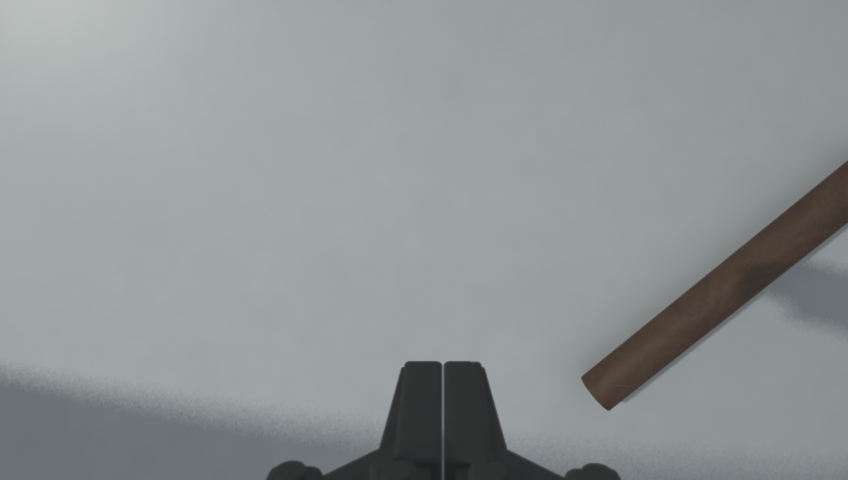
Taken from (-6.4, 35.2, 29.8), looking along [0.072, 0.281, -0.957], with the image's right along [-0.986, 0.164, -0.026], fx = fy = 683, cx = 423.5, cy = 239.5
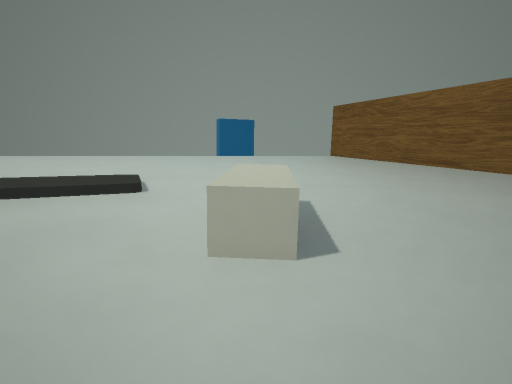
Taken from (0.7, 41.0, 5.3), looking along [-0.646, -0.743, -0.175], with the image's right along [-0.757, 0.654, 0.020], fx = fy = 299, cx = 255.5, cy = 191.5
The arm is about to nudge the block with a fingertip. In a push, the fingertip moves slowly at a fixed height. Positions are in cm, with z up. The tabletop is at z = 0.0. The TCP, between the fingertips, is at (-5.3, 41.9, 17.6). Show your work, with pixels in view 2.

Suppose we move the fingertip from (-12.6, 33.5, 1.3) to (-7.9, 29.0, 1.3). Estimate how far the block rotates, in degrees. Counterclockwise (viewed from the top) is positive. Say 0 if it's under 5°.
Center of mass: (258, 197)
Path: (358, 222) to (227, 218)
Looking along the push, its line passes 4.0 cm left of the center of mass.
Pushing on the left turns it clockwise.
Answer: -35
